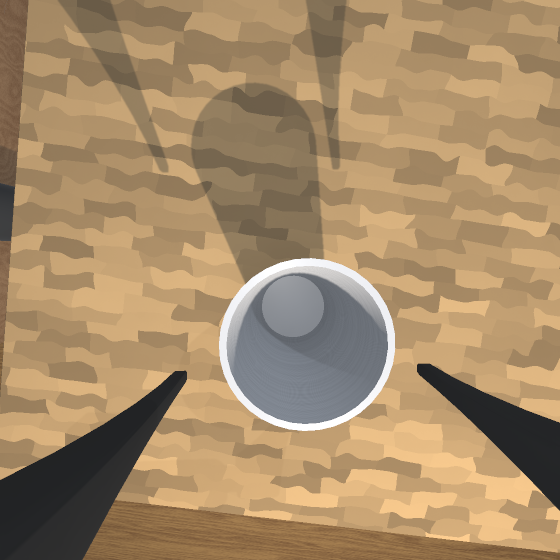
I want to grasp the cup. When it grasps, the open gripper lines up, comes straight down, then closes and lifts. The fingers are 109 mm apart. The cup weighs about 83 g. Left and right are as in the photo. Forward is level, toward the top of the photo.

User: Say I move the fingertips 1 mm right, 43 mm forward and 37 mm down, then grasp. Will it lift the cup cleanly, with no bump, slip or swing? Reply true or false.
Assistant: false

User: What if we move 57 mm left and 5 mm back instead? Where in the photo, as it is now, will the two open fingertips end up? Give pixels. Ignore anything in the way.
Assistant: (64, 385) and (298, 378)

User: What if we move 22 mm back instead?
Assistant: (188, 420) and (415, 412)

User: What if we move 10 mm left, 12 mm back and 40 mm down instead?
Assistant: (189, 368) and (368, 362)
